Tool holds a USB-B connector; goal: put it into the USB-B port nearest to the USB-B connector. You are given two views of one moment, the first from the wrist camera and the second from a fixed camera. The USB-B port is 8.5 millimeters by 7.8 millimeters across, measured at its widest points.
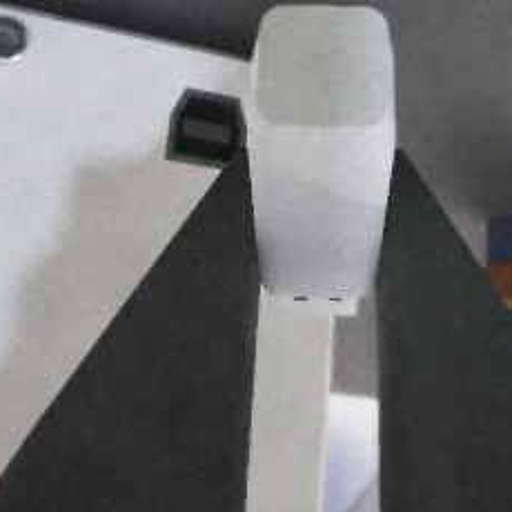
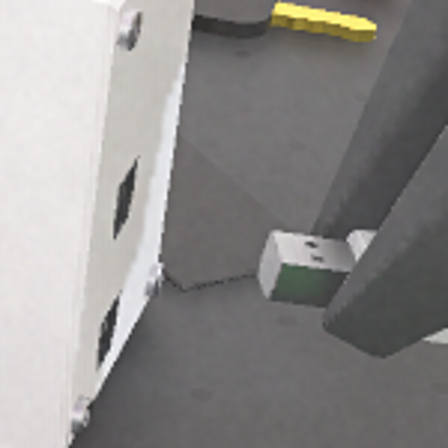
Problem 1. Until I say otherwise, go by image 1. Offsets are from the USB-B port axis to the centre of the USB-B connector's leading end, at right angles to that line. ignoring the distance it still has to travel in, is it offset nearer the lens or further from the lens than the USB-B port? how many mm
further from the lens, 6 mm
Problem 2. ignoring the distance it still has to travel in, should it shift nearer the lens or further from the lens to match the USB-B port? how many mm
nearer the lens, 6 mm
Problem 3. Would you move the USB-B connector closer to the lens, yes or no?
Yes
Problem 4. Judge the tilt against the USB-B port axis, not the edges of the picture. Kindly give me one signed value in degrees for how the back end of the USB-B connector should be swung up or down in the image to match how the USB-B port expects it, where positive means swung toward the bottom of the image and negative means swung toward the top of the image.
+18°
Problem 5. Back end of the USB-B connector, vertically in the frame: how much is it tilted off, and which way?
18°, up
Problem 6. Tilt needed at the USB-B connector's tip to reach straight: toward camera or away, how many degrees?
Toward, 20°
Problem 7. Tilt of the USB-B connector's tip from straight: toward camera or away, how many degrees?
Away, 20°
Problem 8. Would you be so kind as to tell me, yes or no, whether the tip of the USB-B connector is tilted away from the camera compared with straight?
Yes
